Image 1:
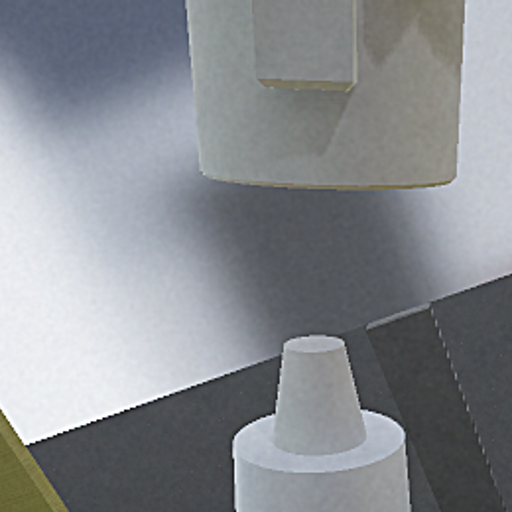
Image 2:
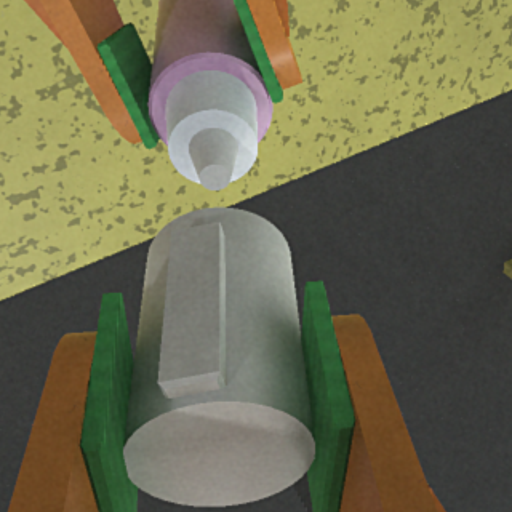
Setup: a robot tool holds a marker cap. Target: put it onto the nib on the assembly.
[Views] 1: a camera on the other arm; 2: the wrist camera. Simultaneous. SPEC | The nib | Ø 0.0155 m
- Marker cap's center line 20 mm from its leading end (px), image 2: (220, 379)
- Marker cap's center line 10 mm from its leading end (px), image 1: (328, 30)
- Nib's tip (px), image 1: (314, 343)
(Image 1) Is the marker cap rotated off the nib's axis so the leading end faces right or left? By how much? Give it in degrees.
2° left
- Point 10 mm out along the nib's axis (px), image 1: (306, 209)
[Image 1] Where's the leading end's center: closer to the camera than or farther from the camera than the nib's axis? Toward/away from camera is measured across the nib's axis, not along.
Farther
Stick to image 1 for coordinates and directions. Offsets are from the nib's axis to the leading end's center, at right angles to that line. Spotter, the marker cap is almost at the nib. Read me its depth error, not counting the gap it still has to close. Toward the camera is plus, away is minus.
-5.7 mm
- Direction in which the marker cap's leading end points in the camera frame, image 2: [-0.11, -0.63, 0.77]
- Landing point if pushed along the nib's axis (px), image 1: (337, 324)
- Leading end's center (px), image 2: (220, 261)
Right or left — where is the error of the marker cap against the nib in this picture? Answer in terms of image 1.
Right
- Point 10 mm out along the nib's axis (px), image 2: (217, 220)
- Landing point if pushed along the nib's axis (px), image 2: (217, 210)
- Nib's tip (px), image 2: (215, 177)
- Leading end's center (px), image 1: (330, 176)
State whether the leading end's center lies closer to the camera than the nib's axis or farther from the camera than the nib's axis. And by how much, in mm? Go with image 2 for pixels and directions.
6.1 mm farther
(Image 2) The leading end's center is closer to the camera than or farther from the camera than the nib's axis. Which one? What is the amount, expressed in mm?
6.1 mm farther
